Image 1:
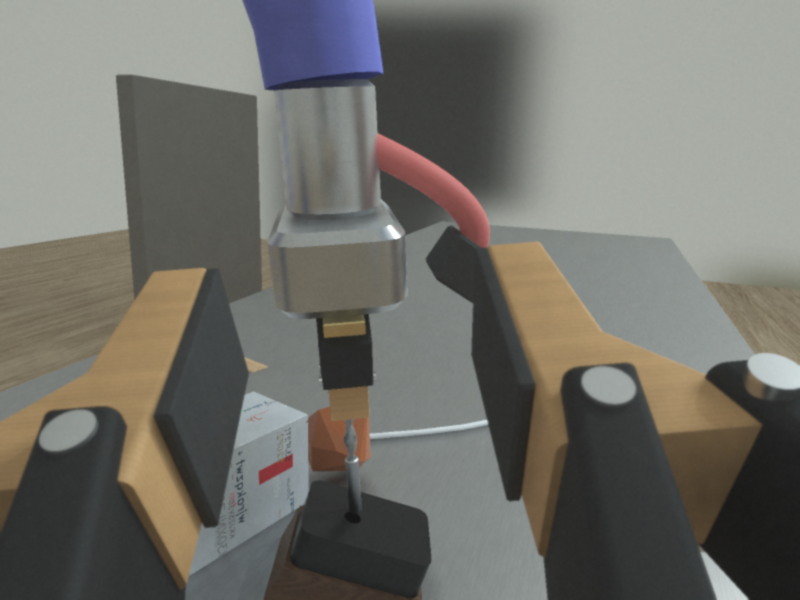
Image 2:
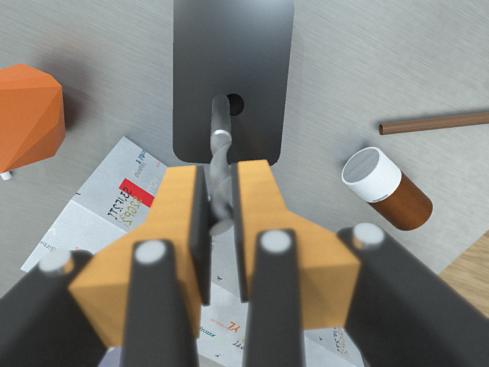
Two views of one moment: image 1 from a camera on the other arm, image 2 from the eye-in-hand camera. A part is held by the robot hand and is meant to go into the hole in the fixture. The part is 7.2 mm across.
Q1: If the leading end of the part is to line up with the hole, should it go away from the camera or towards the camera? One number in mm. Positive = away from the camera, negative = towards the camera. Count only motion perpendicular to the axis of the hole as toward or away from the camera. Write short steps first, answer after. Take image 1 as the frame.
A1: Leading end at [355, 510], hole at [352, 517]
Gap along the axis ≈ 1.2 mm
Pushed straight in, it lands at [355, 512]
Its miss has a component of 6.0 px away from the camera
Scale that way ≈ 1.1 px/mm
Offset = 6.0 / 1.1 = 5.5 mm
So: -5.5

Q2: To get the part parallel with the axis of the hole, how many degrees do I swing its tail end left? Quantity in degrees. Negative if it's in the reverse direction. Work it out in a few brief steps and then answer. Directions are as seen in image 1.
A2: Leading end at [355, 510]
50 mm back along its center line: [349, 432]
If it were straight, that would be at [383, 433]
The difference has a component of 31.8 px left
At about 1.87 px/mm, that's 31.8 / 1.87 = 17.0 mm
Its tail end leans asin(17.0 / 50) = 20° that way, so its leading end points right
So: -20

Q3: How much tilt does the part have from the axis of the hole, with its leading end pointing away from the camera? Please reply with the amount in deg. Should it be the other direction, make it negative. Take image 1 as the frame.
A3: 8
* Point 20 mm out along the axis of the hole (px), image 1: [363, 487]
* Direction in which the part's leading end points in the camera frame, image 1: [0.04, 0.95, 0.32]
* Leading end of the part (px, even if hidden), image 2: [220, 101]
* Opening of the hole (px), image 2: [233, 104]
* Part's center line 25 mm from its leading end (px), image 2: [221, 128]
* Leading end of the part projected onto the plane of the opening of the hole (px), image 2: [221, 101]

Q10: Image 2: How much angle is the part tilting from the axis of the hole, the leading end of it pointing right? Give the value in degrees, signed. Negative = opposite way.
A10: -3

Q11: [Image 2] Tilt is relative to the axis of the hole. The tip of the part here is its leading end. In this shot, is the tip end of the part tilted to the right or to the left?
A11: It's tilted to the left.

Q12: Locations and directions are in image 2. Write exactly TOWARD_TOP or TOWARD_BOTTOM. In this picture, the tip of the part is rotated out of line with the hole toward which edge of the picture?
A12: TOWARD_TOP

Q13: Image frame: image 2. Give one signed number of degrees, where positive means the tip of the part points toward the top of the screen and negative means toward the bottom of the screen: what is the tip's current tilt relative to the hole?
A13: 21
